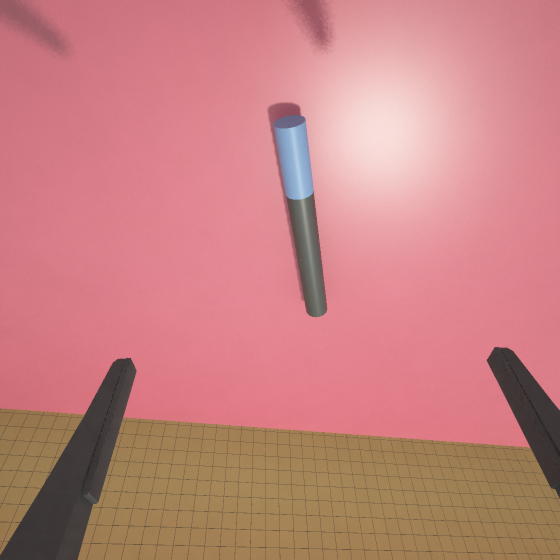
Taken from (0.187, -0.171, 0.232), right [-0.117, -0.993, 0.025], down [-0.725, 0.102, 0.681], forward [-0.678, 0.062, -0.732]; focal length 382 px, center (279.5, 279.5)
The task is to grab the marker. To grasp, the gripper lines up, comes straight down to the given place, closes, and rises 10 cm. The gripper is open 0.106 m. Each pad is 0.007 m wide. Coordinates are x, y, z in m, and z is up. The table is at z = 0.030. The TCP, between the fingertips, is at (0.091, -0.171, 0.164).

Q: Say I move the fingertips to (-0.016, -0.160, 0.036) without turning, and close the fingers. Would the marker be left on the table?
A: No

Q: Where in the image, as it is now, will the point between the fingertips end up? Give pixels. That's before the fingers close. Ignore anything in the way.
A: (290, 299)

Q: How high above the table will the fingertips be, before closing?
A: 0.006 m

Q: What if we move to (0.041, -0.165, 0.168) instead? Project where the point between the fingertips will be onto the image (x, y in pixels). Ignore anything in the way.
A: (305, 445)

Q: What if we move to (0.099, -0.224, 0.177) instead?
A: (521, 364)

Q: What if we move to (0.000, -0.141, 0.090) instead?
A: (261, 349)

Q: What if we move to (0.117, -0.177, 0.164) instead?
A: (327, 295)

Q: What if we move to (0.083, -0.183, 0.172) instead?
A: (355, 394)

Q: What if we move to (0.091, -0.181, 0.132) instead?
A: (332, 280)

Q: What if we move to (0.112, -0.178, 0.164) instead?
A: (332, 309)

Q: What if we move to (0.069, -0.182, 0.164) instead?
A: (349, 394)
